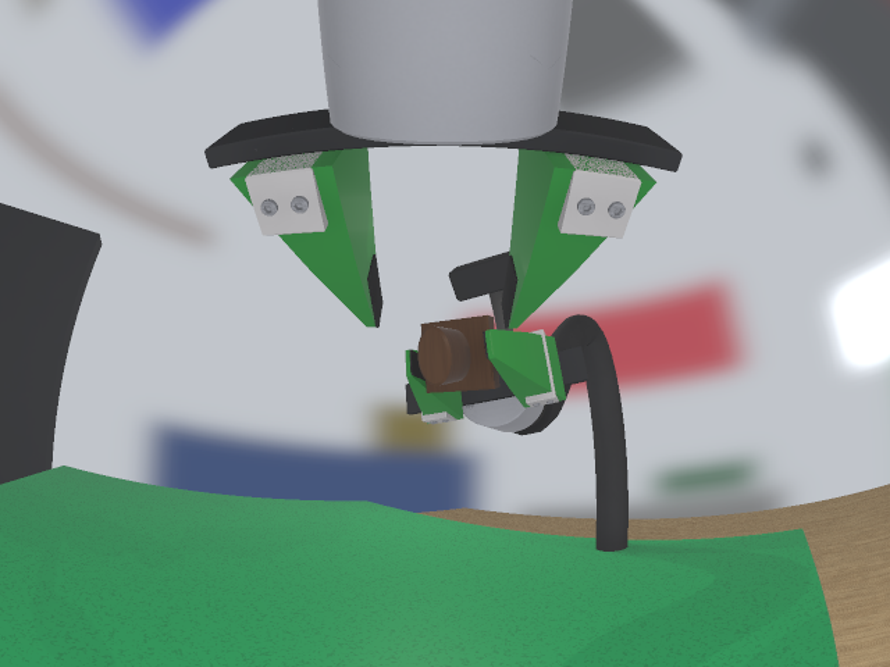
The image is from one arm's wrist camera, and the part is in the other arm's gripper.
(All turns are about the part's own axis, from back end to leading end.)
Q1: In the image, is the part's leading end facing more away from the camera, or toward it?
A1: toward
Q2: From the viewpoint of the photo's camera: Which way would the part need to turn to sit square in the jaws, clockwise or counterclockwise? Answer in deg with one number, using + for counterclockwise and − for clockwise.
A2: 7
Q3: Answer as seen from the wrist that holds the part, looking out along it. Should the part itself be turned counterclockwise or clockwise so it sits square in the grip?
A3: clockwise
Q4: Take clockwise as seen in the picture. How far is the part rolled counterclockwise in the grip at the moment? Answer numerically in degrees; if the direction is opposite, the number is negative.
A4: -7
